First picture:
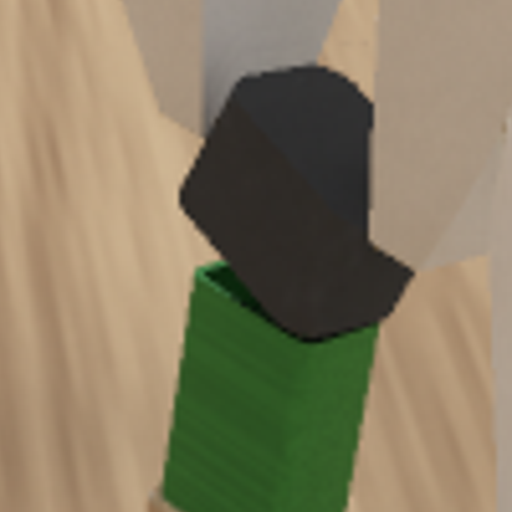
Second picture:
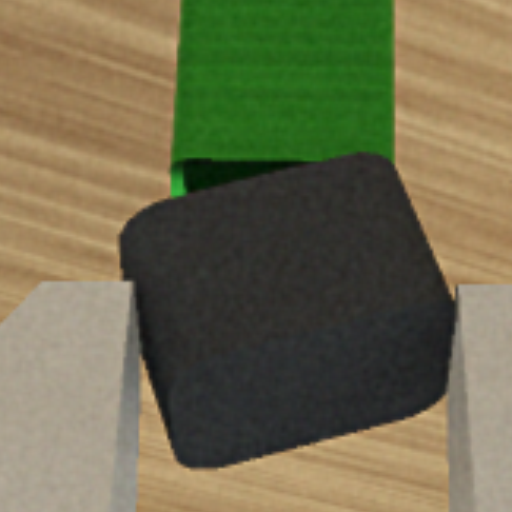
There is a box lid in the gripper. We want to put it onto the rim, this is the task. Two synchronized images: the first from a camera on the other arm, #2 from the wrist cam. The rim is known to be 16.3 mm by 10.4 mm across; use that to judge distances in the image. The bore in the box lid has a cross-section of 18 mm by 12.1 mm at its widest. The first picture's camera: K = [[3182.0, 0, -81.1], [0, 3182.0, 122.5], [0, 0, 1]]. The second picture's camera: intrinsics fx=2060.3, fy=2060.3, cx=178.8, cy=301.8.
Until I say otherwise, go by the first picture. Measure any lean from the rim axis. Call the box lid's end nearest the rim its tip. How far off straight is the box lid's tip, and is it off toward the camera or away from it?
10.5°, away from the camera
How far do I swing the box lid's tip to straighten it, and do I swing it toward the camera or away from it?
10.5°, toward the camera
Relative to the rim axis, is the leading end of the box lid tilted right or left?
Left
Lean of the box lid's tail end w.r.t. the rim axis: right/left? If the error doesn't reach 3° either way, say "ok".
Right
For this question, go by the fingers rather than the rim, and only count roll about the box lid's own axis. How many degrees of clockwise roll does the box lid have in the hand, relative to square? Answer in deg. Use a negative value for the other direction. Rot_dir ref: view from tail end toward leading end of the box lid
0.0
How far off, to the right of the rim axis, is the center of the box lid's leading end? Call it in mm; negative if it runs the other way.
-0.9
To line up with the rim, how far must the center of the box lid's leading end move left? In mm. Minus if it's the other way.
-0.9
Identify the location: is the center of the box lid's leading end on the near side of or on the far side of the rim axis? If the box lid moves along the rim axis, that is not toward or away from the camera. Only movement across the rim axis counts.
Far side
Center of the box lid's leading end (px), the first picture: [284, 252]
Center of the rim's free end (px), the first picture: [286, 295]
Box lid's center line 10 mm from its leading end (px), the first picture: [327, 174]
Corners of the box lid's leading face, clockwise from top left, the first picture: [161, 189], [275, 166], [407, 316], [292, 345]
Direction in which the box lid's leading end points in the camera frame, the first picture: [-0.33, 0.74, 0.59]
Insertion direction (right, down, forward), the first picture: [-0.10, 0.90, 0.43]
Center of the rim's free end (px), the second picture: [281, 200]
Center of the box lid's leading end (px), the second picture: [257, 236]
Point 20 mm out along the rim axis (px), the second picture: [274, 442]
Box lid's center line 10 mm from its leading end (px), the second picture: [299, 346]
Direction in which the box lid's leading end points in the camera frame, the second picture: [-0.27, -0.79, 0.56]
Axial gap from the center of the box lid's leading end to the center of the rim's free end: 3.5 mm
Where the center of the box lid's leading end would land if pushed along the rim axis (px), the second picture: [259, 196]
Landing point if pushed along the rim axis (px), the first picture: [278, 286]
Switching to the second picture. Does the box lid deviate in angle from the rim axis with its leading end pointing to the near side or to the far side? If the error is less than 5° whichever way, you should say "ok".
ok
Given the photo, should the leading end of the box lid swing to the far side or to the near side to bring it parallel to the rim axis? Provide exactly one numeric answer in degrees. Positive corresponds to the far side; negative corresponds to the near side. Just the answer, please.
-3.9
